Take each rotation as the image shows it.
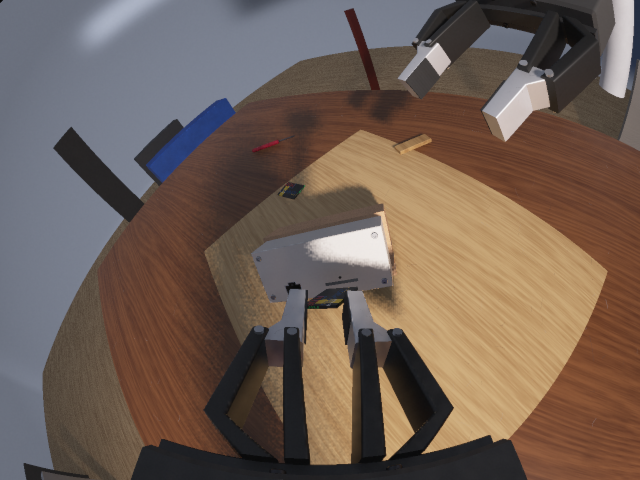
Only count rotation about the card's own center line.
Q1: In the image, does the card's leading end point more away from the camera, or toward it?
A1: away
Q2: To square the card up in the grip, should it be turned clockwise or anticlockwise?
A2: clockwise
